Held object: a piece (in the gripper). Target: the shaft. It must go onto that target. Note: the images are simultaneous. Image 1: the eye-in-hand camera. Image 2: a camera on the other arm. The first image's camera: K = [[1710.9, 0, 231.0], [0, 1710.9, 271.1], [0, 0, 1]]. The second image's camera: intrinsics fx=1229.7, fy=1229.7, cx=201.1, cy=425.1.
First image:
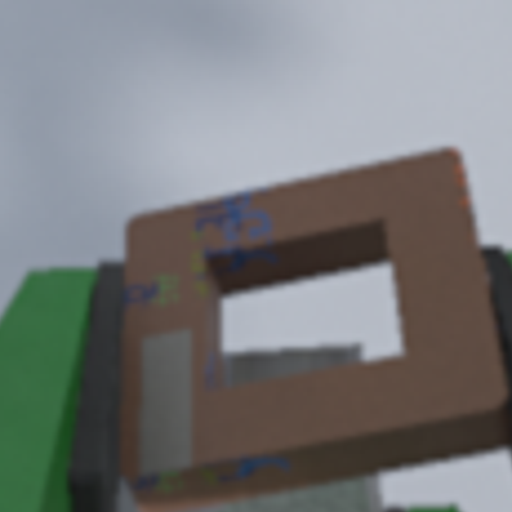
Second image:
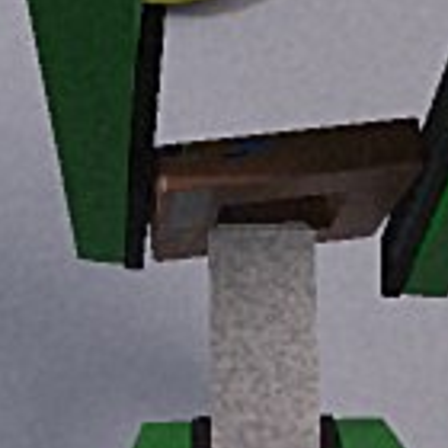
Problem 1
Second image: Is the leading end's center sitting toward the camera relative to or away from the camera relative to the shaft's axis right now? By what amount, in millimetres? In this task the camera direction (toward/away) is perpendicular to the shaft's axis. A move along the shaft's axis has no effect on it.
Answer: away, 2.4 mm
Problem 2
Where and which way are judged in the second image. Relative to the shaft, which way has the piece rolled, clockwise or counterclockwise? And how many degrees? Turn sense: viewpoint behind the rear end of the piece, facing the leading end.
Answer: counterclockwise, 4 deg
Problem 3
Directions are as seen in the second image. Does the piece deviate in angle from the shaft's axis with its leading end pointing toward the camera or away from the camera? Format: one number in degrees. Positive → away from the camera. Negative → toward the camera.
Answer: 1
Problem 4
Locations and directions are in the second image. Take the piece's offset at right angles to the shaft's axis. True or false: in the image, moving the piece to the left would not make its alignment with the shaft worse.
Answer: True
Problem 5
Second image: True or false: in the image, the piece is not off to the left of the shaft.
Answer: True
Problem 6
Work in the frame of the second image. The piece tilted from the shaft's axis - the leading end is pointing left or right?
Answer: right
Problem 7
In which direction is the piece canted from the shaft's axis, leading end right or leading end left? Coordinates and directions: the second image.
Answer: right
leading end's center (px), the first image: (313, 345)
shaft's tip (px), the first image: (288, 391)
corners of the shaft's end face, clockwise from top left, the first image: (233, 351), (347, 344), (346, 433), (227, 440)
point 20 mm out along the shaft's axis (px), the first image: (254, 206)
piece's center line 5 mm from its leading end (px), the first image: (299, 302)
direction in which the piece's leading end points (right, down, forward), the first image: [0.26, 0.69, 0.67]
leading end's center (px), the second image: (278, 217)
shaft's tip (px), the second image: (259, 235)
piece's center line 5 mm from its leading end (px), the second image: (271, 176)
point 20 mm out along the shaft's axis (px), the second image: (255, 66)
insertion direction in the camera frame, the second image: [0.02, 0.99, -0.12]
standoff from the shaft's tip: 2.7 mm
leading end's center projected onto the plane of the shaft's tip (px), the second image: (278, 240)
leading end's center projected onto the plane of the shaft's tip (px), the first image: (317, 368)
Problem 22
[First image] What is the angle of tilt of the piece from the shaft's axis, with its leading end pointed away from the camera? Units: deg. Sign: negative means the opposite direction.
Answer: -1
